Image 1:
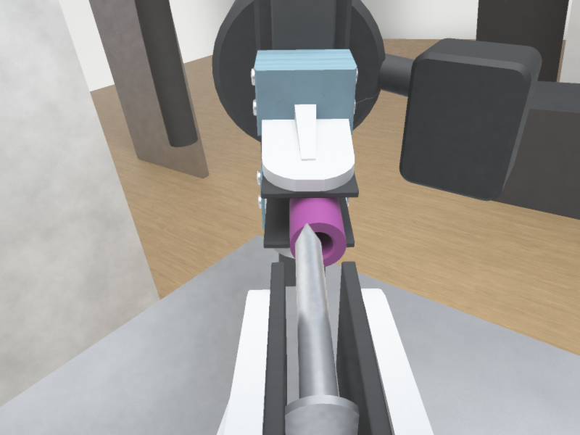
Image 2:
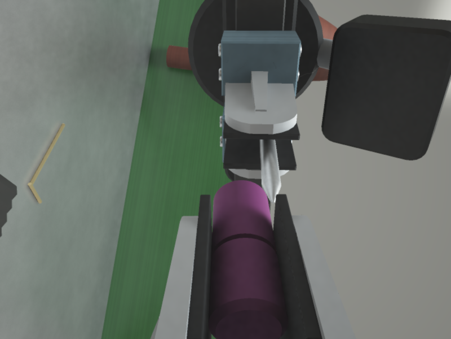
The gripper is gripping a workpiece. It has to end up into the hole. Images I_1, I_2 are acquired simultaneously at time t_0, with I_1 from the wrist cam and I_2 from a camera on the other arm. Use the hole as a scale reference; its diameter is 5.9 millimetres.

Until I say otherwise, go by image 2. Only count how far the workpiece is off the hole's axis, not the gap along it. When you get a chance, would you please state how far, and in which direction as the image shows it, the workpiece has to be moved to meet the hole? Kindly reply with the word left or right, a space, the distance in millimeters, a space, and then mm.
left 6.5 mm
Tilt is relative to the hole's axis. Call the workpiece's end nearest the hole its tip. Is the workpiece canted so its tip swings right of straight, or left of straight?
Left
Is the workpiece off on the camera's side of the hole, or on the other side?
the other side
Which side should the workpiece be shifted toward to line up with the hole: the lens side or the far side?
the lens side
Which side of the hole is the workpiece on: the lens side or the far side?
the far side
